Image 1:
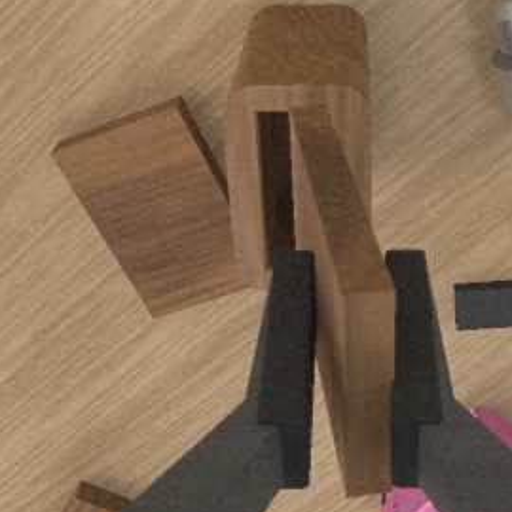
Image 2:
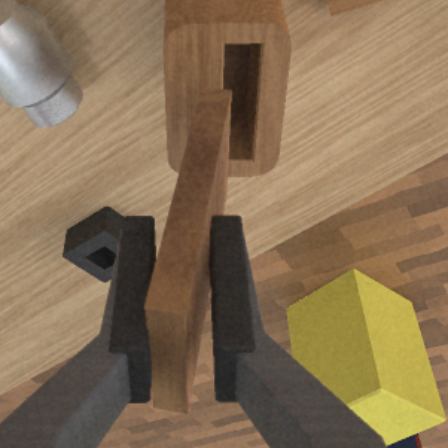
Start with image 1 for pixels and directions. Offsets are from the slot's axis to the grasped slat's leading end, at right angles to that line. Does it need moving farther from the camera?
Yes.
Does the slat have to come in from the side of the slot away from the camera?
No
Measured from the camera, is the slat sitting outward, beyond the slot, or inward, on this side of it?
Inward
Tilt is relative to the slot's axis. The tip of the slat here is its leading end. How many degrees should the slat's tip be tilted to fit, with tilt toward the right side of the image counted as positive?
10°
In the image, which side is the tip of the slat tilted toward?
Left
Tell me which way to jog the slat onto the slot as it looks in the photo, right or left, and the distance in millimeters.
Left, 5.2 millimeters
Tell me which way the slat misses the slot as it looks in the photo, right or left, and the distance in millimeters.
Right, 5.2 millimeters
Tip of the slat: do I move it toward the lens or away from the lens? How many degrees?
Toward the lens, 2°
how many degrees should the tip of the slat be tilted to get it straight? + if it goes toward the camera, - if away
+2°
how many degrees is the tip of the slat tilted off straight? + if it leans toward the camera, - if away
-2°
